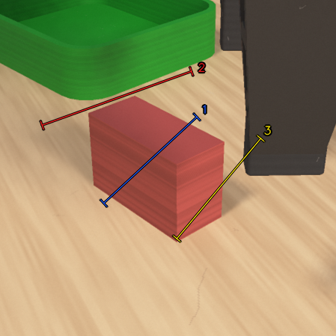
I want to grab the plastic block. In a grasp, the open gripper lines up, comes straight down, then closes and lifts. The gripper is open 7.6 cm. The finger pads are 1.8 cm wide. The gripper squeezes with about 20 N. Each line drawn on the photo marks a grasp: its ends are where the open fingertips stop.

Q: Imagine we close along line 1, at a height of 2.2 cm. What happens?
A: It's held firmly, and lifts cleanly.
